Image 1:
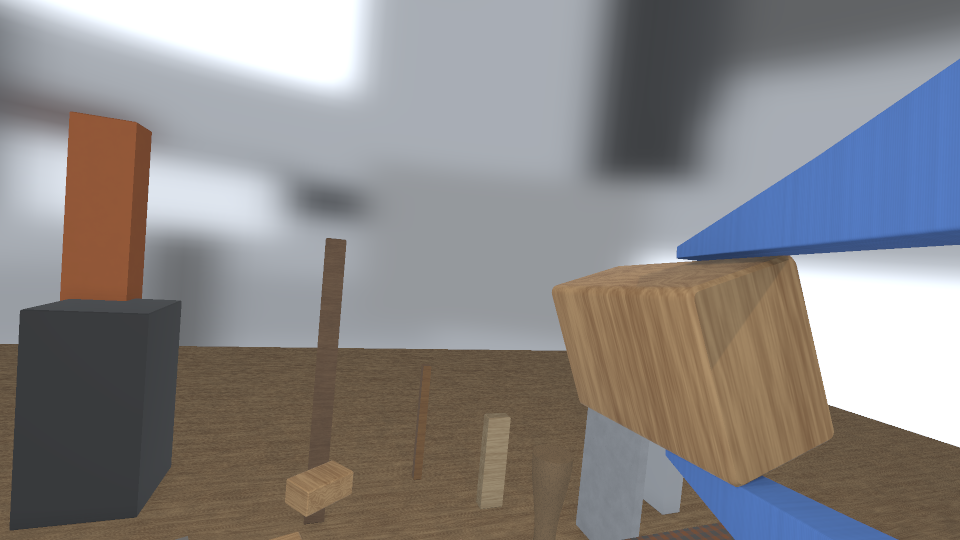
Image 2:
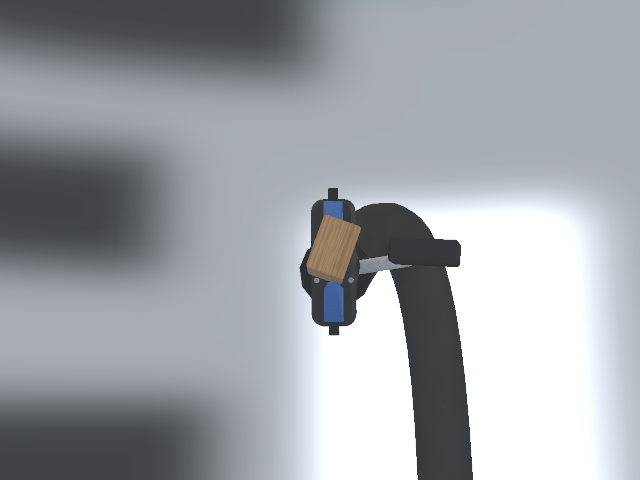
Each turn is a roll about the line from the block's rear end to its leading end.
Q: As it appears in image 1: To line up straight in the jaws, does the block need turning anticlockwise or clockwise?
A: Clockwise
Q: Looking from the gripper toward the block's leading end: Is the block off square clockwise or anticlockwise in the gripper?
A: Anticlockwise
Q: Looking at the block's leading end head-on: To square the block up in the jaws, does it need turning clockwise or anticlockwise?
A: Anticlockwise
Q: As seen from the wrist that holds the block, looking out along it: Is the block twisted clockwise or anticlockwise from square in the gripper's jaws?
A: Anticlockwise
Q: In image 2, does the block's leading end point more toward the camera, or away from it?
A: Toward
